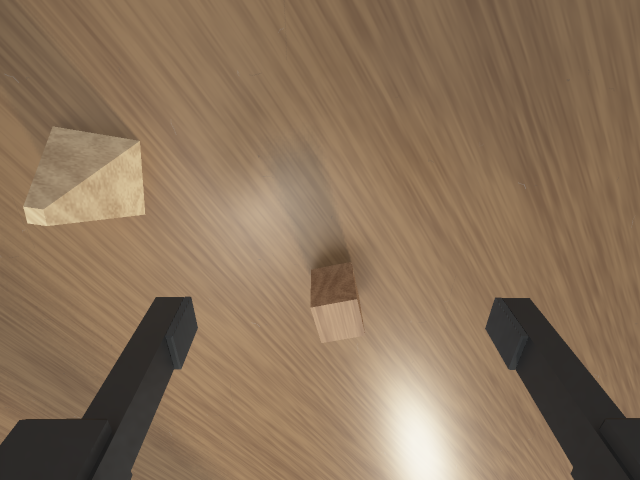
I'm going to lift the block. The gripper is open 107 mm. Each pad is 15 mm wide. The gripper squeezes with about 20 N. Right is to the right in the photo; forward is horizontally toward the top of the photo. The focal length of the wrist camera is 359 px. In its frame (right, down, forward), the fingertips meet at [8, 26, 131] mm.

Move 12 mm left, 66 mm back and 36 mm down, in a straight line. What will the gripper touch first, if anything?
Nothing

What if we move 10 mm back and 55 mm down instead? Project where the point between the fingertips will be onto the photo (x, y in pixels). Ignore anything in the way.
[335, 254]

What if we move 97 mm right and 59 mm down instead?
[527, 233]

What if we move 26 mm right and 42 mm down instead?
[392, 251]

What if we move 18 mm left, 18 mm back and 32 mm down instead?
[298, 295]

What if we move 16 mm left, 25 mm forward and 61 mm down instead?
[303, 186]

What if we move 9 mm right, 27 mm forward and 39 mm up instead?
[394, 334]

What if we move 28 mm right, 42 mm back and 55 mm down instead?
[384, 304]
